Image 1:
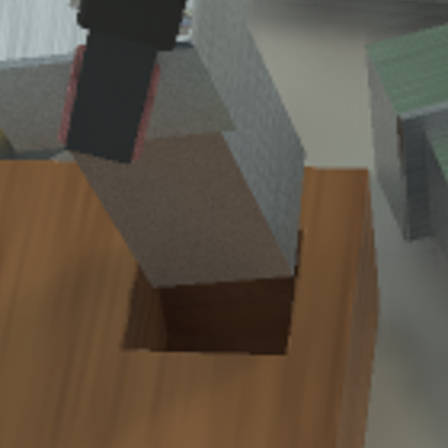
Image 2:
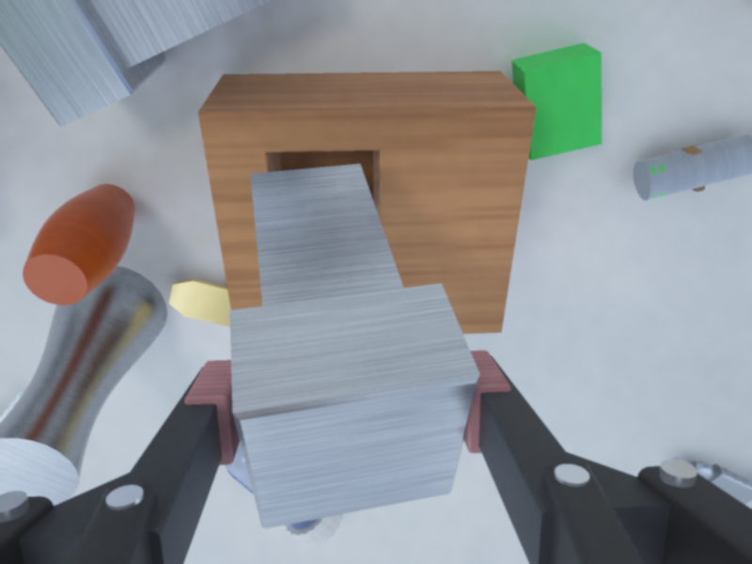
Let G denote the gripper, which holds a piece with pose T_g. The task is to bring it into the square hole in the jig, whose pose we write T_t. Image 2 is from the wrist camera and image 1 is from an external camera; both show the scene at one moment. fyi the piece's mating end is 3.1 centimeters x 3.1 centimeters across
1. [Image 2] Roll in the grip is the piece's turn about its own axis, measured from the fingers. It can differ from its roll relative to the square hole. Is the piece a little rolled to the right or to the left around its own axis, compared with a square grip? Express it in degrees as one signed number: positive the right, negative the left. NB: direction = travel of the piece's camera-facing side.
+1
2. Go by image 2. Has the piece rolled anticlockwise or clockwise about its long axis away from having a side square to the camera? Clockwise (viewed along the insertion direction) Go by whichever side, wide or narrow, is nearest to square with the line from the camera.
clockwise
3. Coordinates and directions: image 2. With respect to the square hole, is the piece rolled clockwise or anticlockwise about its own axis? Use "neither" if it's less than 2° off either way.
neither
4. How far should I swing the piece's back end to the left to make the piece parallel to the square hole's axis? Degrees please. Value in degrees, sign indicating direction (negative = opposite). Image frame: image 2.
+9
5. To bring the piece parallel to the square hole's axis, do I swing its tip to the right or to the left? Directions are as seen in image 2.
right
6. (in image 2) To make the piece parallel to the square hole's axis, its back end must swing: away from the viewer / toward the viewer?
toward
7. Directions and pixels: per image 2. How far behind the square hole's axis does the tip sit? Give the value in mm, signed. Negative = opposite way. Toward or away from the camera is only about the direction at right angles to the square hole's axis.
-4
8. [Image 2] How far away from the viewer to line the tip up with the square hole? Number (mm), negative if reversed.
+4
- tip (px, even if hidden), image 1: (231, 222)
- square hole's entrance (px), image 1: (213, 288)
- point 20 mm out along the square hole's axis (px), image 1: (202, 224)
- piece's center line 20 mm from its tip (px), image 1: (202, 167)
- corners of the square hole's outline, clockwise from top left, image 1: (144, 224), (302, 229), (285, 354), (121, 348)
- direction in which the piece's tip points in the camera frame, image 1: [0.23, 0.41, 0.88]
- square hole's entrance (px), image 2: (326, 203)
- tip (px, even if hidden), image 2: (308, 211)
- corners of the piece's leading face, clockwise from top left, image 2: (255, 174), (355, 165), (355, 242), (265, 252)
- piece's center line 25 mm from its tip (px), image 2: (319, 265)
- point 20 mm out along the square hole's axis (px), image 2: (325, 232)
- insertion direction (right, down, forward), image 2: [-0.06, -0.55, 0.84]
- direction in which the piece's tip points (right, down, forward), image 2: [-0.21, -0.67, 0.71]
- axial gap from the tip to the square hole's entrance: 16 mm
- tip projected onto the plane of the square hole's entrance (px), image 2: (310, 189)
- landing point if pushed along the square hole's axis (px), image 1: (239, 271)
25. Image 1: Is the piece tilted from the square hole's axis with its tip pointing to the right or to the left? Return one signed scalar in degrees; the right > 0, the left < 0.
+12
